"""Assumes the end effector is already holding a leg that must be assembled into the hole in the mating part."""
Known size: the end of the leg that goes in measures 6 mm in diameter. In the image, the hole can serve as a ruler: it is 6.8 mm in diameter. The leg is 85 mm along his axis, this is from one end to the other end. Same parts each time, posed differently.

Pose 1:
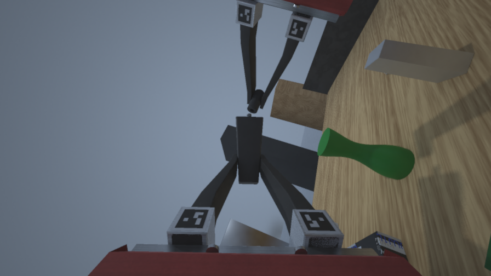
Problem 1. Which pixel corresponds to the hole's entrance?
[251, 110]
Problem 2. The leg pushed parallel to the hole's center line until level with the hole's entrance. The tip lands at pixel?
[252, 107]

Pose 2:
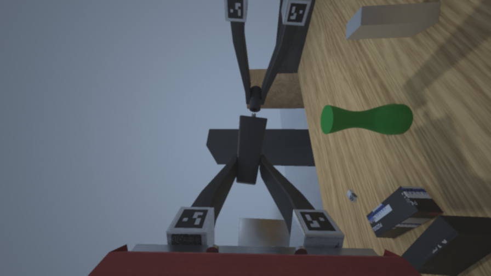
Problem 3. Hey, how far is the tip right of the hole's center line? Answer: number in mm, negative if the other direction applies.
-1
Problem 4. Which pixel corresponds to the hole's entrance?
[254, 109]
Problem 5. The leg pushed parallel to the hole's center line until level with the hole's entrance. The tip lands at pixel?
[254, 109]

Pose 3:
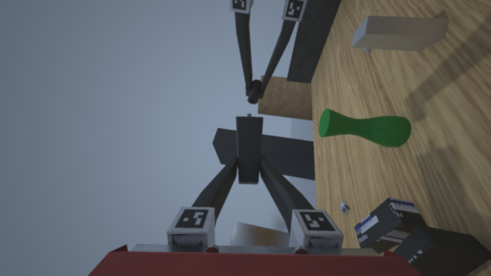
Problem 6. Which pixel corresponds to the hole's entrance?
[252, 101]
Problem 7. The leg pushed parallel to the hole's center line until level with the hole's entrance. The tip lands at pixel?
[252, 100]

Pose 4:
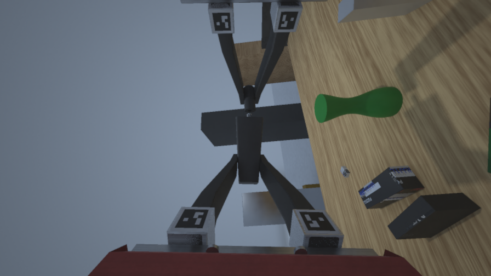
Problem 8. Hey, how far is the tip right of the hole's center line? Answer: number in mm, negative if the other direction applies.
-1
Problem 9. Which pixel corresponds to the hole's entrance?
[250, 110]
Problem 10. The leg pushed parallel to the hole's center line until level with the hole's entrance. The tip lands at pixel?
[249, 110]

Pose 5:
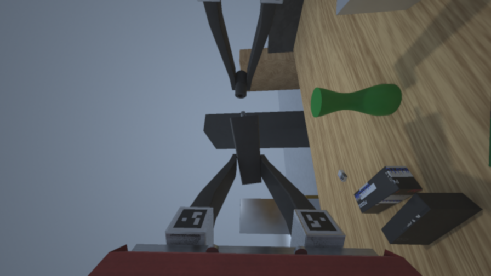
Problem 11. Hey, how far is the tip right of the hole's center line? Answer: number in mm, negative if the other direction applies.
3
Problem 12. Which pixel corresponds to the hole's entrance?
[240, 95]
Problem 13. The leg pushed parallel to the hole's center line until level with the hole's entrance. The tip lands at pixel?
[243, 96]

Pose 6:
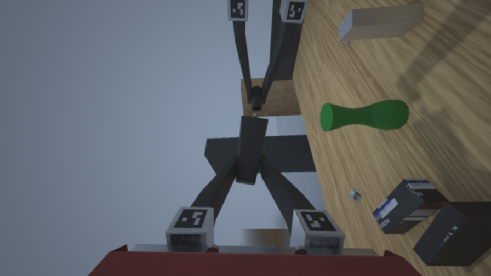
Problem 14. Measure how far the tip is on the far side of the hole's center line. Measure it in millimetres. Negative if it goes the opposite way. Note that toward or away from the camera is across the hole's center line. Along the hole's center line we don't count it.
0
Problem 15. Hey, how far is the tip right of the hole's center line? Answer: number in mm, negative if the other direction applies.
-2
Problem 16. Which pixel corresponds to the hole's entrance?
[256, 108]
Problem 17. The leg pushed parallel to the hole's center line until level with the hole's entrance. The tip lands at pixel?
[255, 108]

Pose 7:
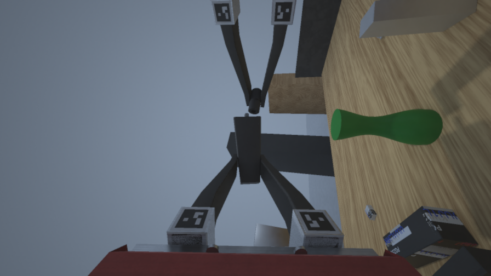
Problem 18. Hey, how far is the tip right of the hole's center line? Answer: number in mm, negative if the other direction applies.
-8
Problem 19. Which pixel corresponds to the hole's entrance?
[253, 111]
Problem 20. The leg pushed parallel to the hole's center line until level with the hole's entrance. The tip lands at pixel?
[247, 110]

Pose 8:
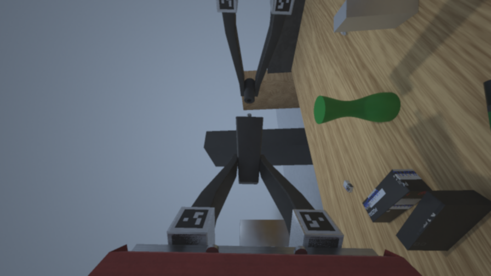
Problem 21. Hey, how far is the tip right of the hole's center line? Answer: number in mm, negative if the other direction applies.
0
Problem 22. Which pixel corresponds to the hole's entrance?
[249, 100]
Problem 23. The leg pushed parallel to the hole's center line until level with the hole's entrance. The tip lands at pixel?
[249, 100]
